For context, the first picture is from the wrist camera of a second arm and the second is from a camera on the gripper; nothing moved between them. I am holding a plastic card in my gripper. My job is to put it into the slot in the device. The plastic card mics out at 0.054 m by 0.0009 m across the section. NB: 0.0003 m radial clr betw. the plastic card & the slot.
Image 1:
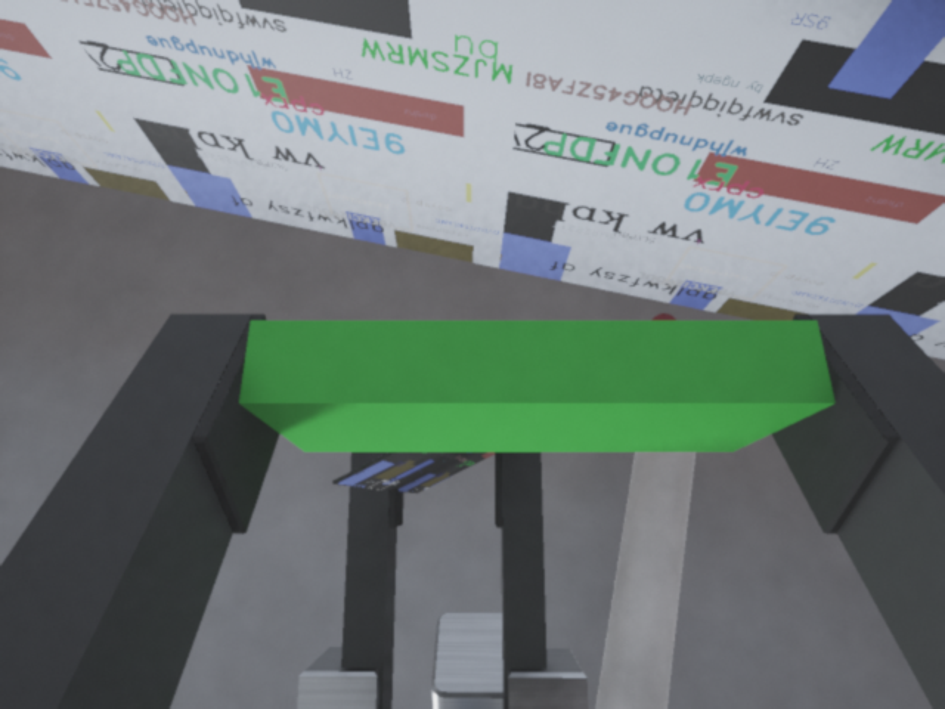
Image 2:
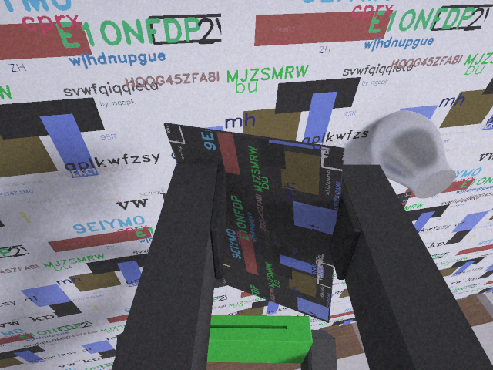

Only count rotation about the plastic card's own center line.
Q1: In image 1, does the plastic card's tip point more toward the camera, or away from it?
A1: toward

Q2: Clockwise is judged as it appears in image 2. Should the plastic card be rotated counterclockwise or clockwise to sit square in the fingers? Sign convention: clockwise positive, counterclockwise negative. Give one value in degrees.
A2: -25
